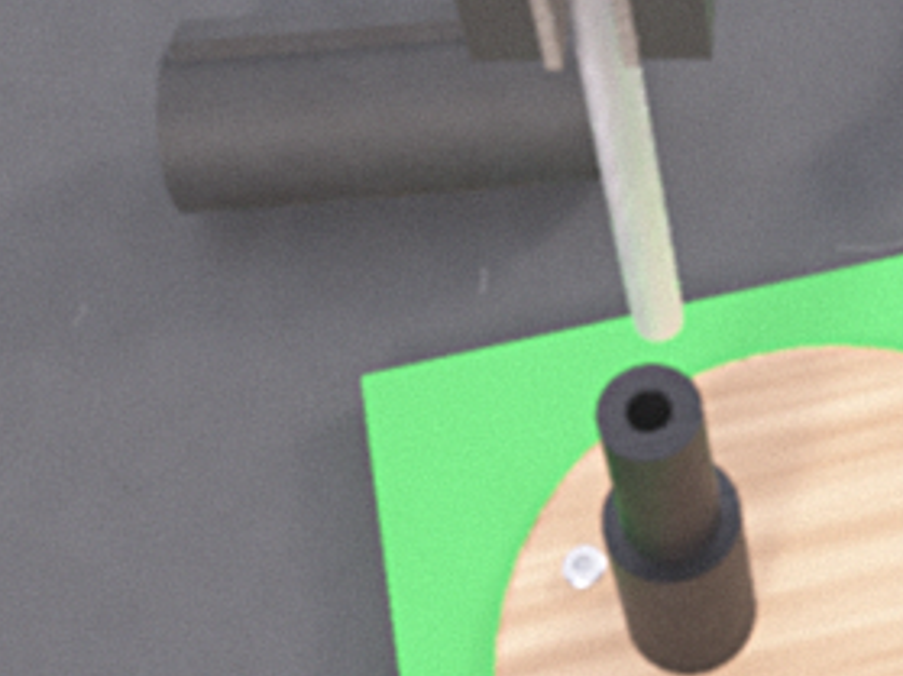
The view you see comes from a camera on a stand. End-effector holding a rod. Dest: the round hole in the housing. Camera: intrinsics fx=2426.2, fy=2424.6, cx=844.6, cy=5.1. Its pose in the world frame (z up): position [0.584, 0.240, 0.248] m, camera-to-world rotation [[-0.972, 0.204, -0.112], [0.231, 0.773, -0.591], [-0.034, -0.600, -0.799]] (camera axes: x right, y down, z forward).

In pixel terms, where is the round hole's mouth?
(648, 411)

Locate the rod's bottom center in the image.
(658, 319)

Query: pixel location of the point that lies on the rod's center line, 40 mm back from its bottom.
(604, 40)

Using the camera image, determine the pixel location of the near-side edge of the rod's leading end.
(662, 340)

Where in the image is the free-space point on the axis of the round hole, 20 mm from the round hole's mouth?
(625, 298)

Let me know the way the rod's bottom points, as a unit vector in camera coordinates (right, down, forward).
[0.03, 0.60, 0.80]

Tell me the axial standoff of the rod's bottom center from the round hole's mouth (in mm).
16.1 mm

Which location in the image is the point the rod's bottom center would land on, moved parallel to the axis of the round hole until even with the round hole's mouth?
(675, 408)

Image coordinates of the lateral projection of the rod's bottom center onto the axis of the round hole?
(630, 322)

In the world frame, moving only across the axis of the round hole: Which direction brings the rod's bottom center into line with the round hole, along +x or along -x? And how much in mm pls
+x, 2.4 mm

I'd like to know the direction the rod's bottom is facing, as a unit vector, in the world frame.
[0.00, 0.00, -1.00]

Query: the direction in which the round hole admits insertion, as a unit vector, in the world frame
[0.00, 0.00, -1.00]

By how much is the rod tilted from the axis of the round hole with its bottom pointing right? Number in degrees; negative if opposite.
0

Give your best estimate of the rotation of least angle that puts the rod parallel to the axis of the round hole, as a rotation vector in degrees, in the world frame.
[0, 0, 0]

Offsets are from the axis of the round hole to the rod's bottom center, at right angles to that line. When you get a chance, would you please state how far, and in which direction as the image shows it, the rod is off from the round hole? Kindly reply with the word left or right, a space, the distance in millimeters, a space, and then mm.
right 2.4 mm

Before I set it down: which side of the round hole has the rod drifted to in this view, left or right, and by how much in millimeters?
Right, 2.4 millimeters
